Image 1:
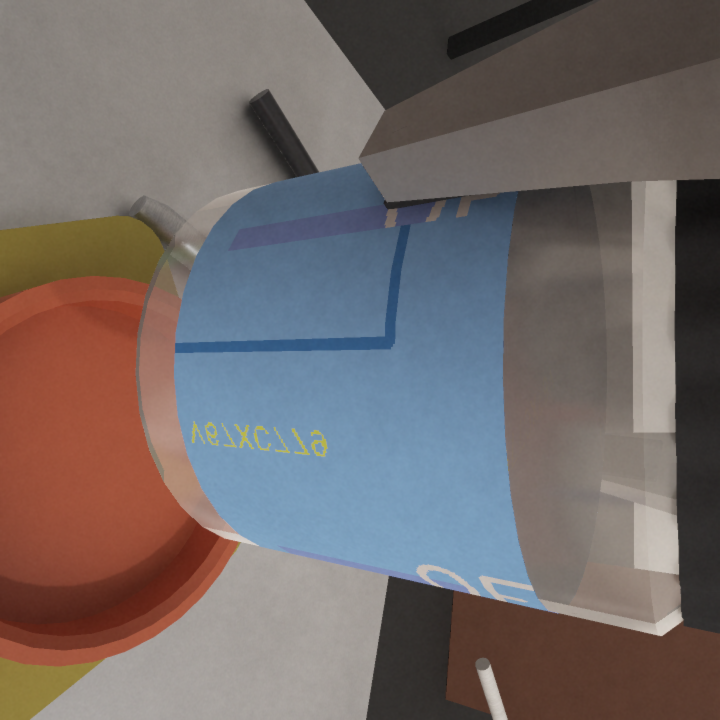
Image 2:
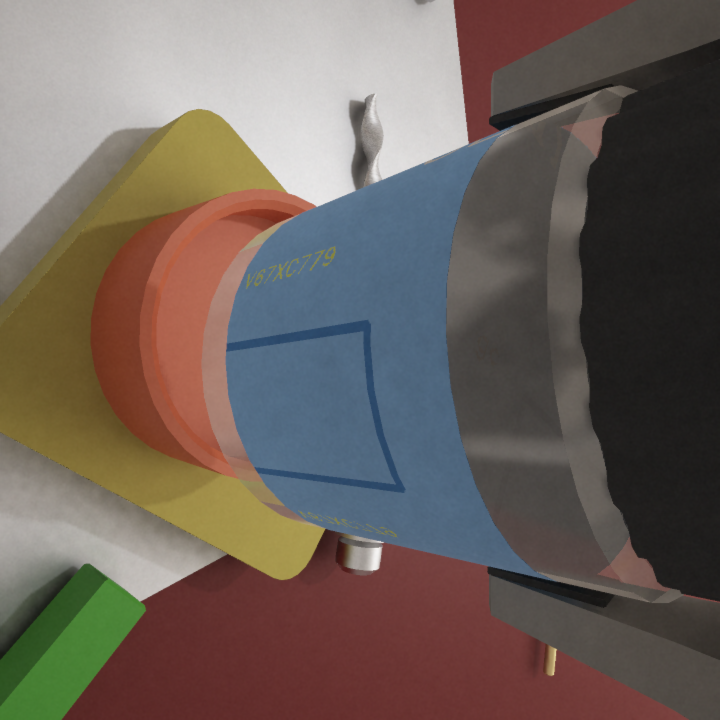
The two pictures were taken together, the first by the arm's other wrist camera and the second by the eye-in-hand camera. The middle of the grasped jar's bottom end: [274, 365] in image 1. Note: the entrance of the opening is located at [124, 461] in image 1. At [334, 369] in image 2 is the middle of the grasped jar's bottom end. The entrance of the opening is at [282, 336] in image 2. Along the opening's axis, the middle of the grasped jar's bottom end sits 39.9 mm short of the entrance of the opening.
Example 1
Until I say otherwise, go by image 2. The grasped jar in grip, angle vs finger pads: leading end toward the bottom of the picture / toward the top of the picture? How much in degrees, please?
Down, 5.6°

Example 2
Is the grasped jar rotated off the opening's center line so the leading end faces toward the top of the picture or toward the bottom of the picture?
Down

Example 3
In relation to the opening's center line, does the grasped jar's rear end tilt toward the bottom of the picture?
No

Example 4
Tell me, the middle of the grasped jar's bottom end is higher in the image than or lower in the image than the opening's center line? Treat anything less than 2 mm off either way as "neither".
Lower

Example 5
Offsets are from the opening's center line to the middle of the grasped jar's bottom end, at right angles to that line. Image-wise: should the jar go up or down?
Up

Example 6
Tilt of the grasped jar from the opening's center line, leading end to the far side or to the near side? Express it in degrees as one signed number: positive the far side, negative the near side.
0.2

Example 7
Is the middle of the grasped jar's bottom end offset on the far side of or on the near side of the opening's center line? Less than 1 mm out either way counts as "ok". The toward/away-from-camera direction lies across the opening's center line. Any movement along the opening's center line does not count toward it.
Near side

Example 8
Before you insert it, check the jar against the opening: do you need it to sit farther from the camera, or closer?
Farther
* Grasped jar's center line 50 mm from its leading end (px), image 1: [579, 365]
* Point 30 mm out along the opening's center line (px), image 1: [219, 468]
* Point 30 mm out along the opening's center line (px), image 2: [361, 336]
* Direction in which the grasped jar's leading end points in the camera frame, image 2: [-0.70, 0.07, 0.71]
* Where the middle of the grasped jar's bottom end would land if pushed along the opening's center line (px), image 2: [225, 362]
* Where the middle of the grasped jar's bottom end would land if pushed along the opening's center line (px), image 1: [141, 375]
